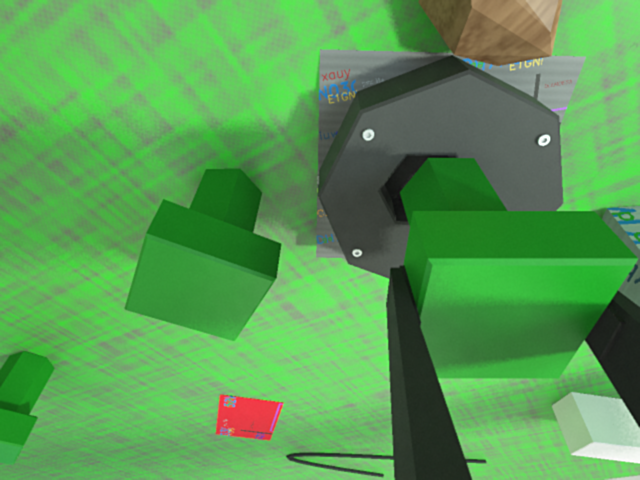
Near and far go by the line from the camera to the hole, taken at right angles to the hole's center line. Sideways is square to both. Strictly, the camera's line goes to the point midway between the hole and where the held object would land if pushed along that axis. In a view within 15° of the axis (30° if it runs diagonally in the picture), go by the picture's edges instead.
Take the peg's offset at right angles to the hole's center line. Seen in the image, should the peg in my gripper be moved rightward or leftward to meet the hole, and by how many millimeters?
Leftward, 7 mm

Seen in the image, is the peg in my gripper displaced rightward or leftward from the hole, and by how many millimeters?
Rightward, 7 mm

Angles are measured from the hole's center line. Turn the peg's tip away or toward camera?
away
